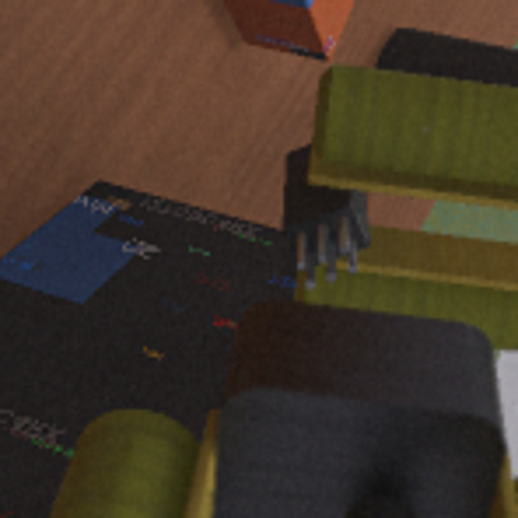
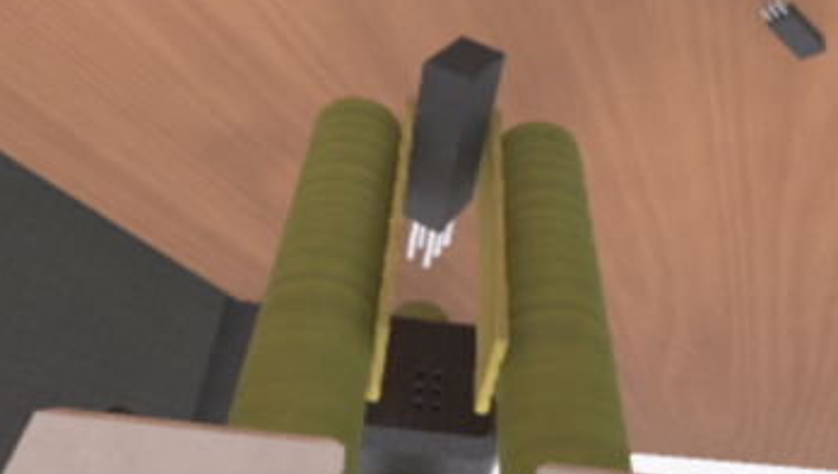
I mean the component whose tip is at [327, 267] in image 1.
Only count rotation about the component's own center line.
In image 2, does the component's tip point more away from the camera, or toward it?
away
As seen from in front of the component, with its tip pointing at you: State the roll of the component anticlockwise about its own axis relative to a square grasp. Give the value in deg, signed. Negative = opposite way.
+29
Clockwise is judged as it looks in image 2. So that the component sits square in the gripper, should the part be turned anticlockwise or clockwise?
anticlockwise
